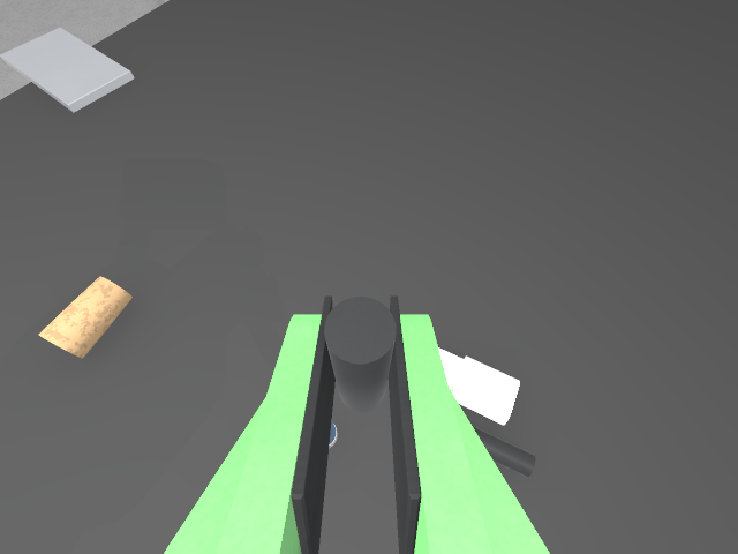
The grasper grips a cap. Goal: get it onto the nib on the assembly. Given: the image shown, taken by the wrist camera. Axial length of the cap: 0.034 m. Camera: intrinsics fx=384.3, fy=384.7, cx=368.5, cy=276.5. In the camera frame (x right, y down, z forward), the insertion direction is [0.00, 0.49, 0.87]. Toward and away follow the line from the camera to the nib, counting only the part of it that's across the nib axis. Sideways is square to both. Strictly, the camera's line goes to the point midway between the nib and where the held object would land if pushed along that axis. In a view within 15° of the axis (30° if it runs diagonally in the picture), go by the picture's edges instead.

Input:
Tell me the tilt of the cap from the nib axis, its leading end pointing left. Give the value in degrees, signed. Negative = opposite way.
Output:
0
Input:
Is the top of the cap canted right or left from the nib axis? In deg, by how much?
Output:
0°
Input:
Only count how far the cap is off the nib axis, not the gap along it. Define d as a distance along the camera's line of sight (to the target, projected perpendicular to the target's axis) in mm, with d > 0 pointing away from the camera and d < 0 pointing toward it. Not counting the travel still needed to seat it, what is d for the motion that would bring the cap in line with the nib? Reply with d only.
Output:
12.0
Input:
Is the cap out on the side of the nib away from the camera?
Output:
No
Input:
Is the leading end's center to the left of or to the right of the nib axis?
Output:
right
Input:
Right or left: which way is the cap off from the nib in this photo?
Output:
It's off to the right.
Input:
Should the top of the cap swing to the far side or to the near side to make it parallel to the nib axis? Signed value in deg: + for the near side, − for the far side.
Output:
0
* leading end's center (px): [362, 388]
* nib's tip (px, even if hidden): [280, 372]
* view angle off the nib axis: 20°
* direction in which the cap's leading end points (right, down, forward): [-0.01, 0.50, 0.87]
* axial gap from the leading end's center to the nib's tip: 2.9 mm
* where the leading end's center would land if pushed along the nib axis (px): [362, 391]
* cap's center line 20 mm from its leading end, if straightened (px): [360, 360]
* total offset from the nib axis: 19.3 mm
